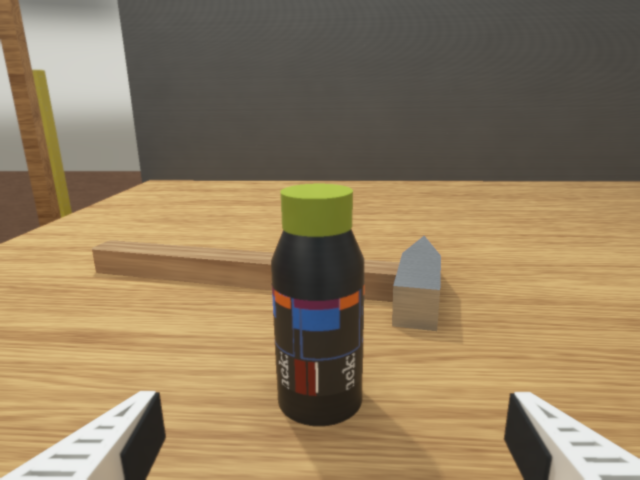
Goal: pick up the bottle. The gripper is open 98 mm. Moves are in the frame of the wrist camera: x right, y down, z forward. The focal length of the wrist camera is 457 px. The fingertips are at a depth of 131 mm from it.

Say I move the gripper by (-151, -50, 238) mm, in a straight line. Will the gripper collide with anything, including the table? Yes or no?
Yes

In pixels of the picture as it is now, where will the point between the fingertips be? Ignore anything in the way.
(137, 240)

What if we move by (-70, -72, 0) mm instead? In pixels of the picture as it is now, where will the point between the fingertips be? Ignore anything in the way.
(88, 161)

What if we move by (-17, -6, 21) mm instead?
(280, 373)

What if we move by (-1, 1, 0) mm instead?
(328, 419)

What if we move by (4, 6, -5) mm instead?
(347, 442)
